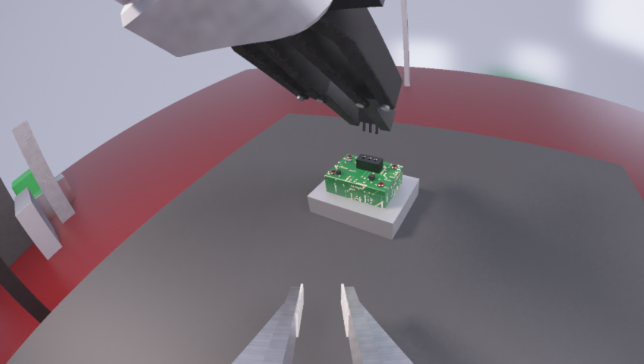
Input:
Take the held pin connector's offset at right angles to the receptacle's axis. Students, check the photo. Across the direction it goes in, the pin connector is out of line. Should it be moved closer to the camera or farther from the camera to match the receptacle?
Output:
Farther
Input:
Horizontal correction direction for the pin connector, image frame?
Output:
left
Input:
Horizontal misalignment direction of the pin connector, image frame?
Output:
right
